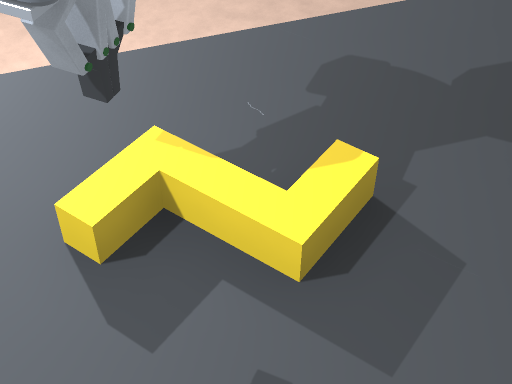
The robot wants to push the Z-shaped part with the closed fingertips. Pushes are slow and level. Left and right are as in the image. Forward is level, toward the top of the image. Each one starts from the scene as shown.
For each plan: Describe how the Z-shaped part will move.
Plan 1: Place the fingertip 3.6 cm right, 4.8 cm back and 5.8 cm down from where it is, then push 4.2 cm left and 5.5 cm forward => It slides, and turns clockwise by about 25° (seen from above).
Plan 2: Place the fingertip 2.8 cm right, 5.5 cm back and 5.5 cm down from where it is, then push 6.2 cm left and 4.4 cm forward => It slides, and turns clockwise by about 20° (seen from above).
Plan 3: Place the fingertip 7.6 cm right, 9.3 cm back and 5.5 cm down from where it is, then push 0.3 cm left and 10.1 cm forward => It slides, and turns counterclockwise by about 45° (seen from above).
